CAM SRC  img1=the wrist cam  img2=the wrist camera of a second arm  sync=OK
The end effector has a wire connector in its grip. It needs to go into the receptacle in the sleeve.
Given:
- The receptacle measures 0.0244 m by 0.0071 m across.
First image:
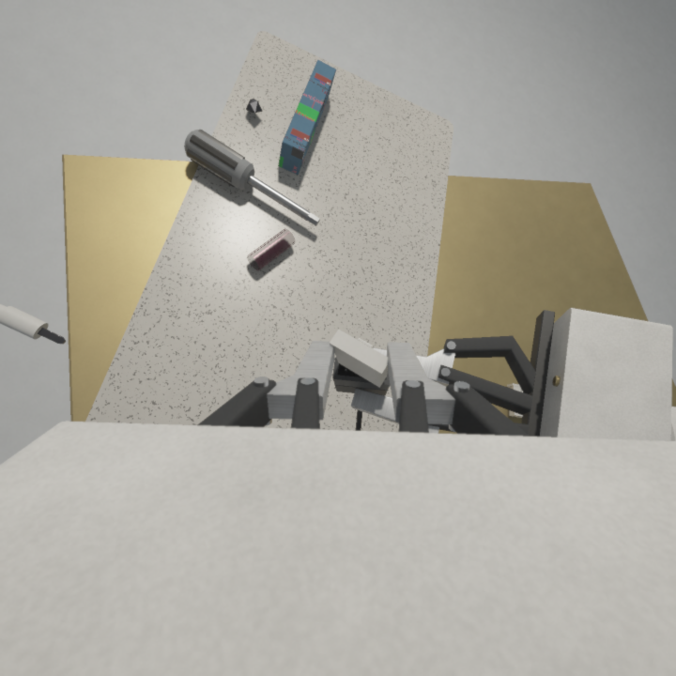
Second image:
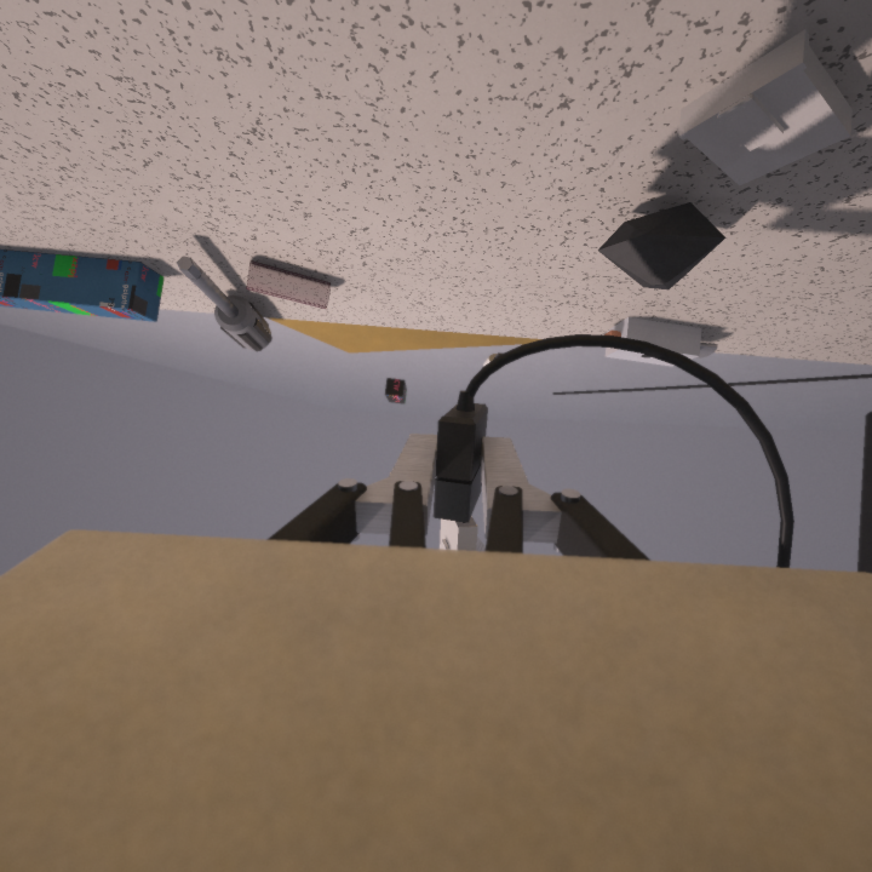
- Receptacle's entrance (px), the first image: (362, 370)
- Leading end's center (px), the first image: (362, 369)
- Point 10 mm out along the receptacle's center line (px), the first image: (362, 365)
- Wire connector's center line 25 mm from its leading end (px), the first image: (360, 354)
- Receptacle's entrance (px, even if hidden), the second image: (459, 503)
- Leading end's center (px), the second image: (458, 509)
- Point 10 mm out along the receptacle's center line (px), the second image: (457, 528)
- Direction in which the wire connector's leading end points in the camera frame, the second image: [0.04, -0.95, -0.32]
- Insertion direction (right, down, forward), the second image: [0.05, -0.96, -0.27]
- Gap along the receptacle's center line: 3 mm
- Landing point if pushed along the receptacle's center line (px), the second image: (459, 503)
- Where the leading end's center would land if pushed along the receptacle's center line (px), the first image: (362, 370)
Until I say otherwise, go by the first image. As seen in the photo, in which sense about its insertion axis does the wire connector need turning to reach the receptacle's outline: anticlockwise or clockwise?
anticlockwise
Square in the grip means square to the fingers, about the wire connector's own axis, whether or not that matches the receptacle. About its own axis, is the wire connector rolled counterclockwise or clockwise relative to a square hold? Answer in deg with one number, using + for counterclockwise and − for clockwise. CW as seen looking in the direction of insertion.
-30.8
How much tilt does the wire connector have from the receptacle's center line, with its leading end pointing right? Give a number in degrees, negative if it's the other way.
+3.0
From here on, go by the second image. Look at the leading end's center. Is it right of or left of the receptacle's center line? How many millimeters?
0 mm
